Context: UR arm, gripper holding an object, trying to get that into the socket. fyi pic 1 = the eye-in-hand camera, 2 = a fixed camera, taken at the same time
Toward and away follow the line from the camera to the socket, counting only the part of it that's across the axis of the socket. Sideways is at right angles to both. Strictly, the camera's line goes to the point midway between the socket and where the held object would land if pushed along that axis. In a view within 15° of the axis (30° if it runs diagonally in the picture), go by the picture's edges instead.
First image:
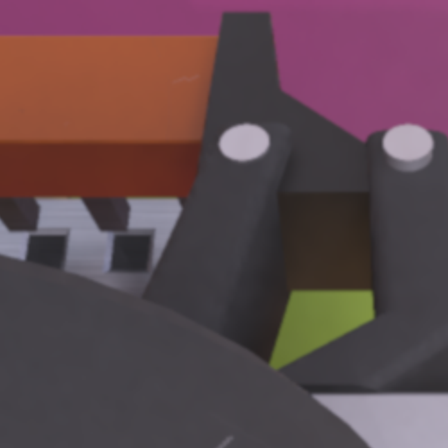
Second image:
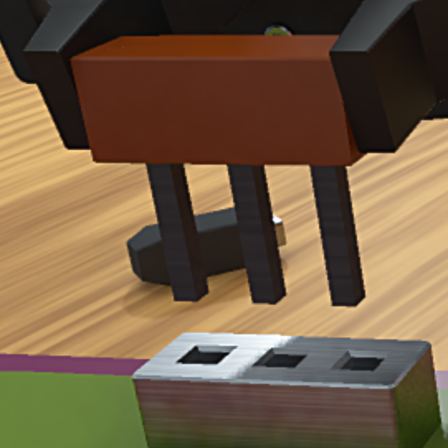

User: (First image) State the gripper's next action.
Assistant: It's lined up and straight, so slide it straight in.
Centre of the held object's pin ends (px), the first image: [115, 219]
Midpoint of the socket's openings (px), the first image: [129, 250]
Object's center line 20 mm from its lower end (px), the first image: [79, 153]
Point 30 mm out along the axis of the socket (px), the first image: [76, 156]
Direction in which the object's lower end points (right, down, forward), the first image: [0.00, 0.47, 0.88]
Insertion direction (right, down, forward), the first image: [0.00, 0.47, 0.88]
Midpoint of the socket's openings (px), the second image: [282, 357]
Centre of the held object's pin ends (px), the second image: [269, 299]
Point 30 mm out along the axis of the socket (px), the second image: [246, 158]
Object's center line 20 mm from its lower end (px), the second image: [245, 163]
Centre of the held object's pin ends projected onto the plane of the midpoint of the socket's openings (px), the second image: [280, 359]
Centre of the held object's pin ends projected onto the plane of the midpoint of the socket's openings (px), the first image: [130, 245]
